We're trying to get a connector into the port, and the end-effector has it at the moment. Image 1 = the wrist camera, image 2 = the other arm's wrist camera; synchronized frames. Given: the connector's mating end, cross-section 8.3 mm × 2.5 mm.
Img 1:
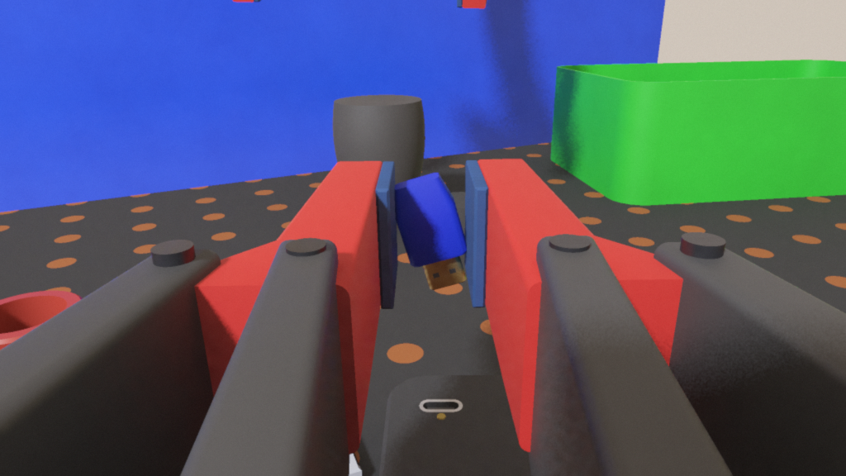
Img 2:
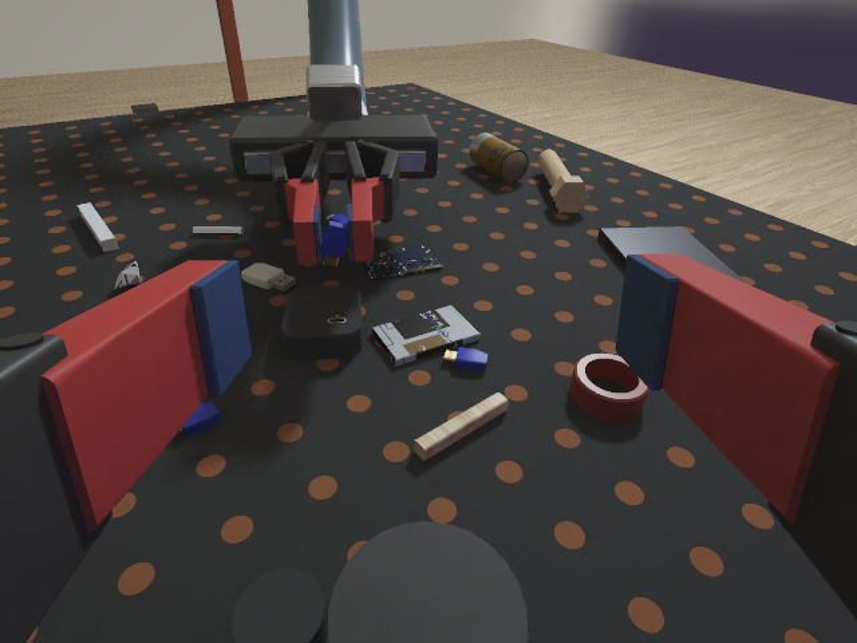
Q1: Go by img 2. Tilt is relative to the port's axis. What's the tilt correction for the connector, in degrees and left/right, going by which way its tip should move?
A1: 16° right
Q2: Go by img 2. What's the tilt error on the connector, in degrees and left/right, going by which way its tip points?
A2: 16° left
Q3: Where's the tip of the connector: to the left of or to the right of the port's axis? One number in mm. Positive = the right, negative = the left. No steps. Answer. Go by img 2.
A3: -1
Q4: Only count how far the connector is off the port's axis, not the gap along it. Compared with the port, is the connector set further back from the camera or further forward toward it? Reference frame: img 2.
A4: Further back
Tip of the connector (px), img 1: [448, 284]
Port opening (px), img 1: [440, 405]
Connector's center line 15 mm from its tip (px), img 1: [428, 221]
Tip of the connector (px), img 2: [329, 264]
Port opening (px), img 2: [337, 320]
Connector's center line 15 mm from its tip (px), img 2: [335, 240]
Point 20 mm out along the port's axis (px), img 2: [334, 290]
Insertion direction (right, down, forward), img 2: [-0.03, 0.80, 0.60]
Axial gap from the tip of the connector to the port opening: 35 mm
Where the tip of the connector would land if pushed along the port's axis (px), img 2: [334, 317]
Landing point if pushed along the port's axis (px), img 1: [448, 414]
